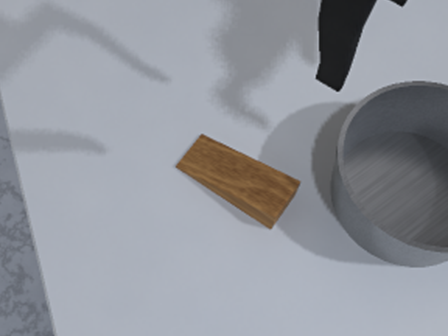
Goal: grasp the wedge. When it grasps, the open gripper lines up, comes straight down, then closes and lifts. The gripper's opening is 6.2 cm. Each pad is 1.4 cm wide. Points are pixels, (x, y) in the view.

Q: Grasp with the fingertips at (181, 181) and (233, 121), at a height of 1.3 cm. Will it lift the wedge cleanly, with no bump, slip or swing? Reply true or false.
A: false
